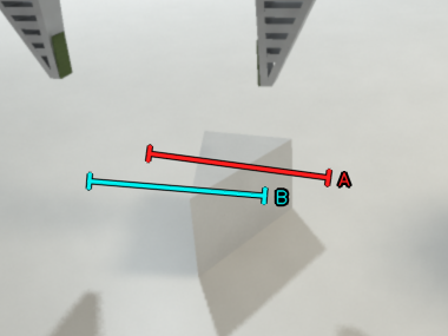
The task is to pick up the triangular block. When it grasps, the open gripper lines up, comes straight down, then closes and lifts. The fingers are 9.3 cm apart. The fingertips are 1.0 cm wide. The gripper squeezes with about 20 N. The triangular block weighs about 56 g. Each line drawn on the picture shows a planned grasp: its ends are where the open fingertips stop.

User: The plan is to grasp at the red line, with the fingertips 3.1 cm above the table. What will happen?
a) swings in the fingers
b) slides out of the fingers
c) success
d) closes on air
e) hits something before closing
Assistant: c
